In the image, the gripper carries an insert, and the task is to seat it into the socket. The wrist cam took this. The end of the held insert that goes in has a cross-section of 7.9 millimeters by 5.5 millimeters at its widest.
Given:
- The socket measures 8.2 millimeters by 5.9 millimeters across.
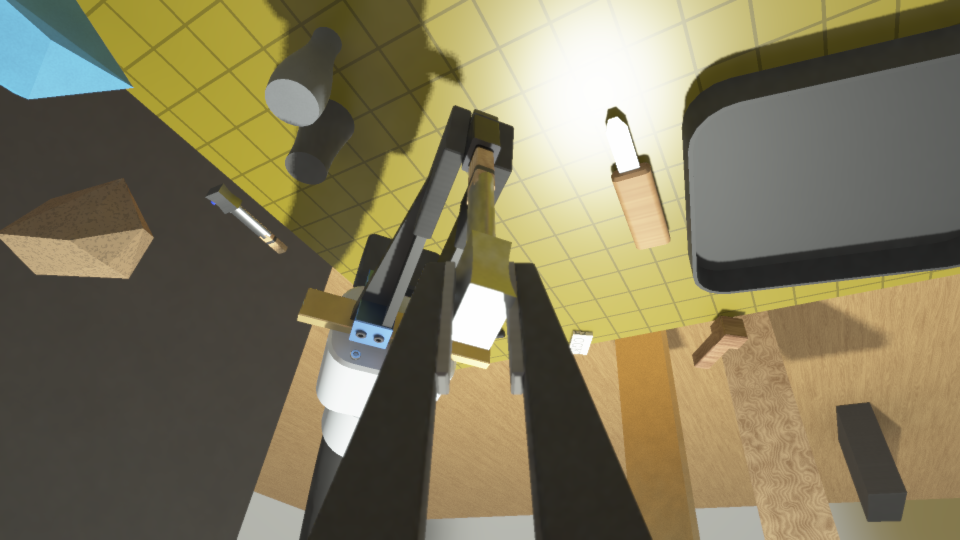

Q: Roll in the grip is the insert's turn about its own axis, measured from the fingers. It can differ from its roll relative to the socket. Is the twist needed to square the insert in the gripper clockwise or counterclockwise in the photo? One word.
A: counterclockwise
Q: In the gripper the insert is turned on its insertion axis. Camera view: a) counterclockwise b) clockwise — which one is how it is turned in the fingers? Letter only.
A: b
